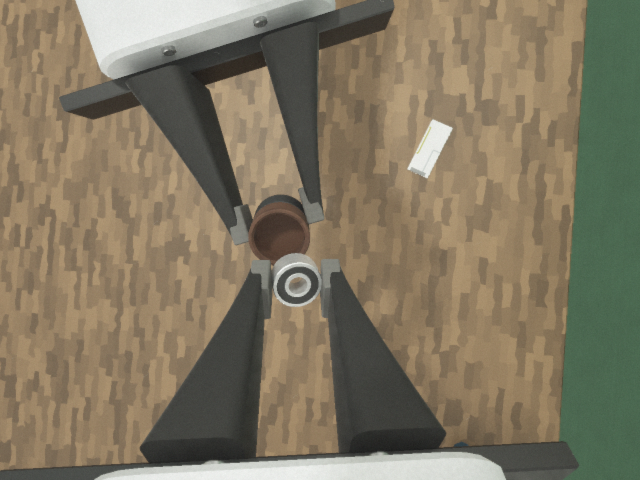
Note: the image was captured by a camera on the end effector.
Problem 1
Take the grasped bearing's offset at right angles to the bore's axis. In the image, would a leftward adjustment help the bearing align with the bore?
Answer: Yes
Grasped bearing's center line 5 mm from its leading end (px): (296, 280)
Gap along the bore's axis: 2.3 mm
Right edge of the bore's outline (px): (304, 240)
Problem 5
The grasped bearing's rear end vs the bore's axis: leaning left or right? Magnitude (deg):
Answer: 8 degrees right
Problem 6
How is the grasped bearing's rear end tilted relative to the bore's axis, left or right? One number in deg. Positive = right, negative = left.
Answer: 8
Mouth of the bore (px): (279, 239)
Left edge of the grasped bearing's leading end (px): (270, 275)
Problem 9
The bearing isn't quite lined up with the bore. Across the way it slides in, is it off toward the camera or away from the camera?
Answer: away
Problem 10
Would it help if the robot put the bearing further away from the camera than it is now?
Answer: No
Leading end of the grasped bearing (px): (294, 274)
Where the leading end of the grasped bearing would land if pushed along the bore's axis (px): (294, 272)
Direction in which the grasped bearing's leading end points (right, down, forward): [-0.21, -0.36, 0.91]
